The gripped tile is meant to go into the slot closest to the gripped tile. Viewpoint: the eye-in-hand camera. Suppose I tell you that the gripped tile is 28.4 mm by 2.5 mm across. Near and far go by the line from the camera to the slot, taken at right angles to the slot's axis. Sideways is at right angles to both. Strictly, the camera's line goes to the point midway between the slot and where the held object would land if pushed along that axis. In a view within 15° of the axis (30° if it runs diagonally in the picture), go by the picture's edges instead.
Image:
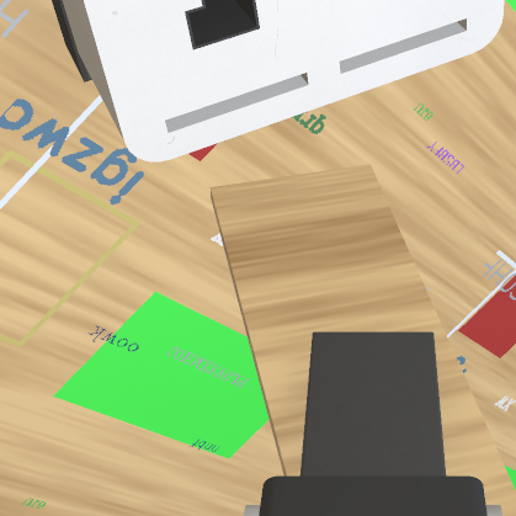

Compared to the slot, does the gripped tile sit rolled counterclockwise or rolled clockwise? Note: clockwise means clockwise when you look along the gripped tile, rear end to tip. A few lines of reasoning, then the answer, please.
Across its tip, its midline runs from (210, 192) to (369, 168)
Matched to the slot, that would run from (211, 199) to (369, 161)
So it's rolled about 7° clockwise
Final answer: clockwise

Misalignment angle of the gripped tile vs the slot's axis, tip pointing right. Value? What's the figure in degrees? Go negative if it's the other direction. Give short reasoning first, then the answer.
Tip at (291, 180)
30 mm back along its center line: (337, 308)
If it were straight, that would be at (368, 290)
The difference has a component of 36.2 px left
At about 6.54 px/mm, that's 36.2 / 6.54 = 5.5 mm
Its rear end leans asin(5.5 / 30) = 11° that way, so its tip points right
Final answer: 11
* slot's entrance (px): (238, 102)
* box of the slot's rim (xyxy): [164, 72, 308, 133]
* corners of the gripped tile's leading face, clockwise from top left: (210, 186), (370, 163), (369, 173), (210, 197)
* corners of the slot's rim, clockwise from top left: (164, 120), (306, 72), (308, 84), (168, 133)
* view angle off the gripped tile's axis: 44 degrees
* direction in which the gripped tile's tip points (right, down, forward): [-0.29, -0.65, 0.70]
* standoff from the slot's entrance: 24.9 mm
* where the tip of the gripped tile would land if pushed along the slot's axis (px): (240, 106)
